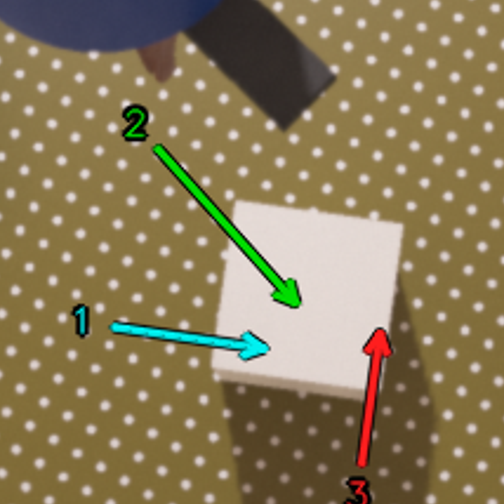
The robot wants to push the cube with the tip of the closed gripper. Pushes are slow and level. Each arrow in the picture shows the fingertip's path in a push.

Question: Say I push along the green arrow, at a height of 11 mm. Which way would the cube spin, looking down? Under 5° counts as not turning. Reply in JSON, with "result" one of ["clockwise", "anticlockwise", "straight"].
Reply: {"result": "clockwise"}
